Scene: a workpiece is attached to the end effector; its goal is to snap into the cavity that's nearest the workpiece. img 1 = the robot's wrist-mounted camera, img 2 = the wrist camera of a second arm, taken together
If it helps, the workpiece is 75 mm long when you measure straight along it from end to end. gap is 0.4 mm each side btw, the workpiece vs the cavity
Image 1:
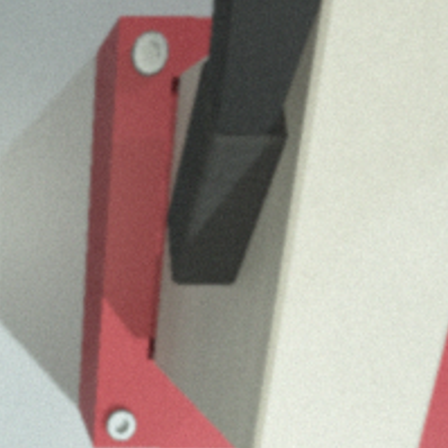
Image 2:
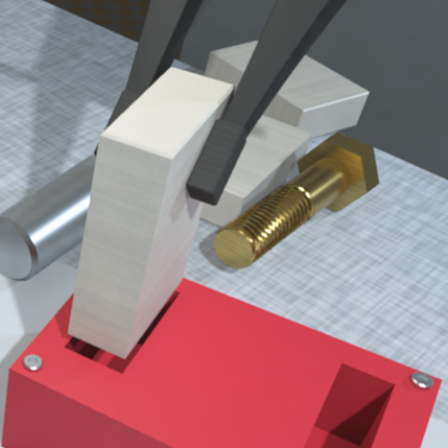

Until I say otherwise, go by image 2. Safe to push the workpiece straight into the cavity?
Yes. It's lined up and straight, so push it straight in.
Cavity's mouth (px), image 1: [212, 229]
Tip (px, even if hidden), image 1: [219, 230]
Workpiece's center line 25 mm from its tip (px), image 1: [255, 234]
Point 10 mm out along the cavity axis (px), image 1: [225, 230]
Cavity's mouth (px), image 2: [124, 319]
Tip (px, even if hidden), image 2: [126, 307]
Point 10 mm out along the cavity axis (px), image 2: [129, 297]
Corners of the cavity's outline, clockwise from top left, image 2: [125, 270], [180, 292], [122, 374], [63, 347]
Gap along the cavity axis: 5.5 mm
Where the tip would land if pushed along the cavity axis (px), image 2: [124, 319]
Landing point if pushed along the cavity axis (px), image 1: [212, 229]
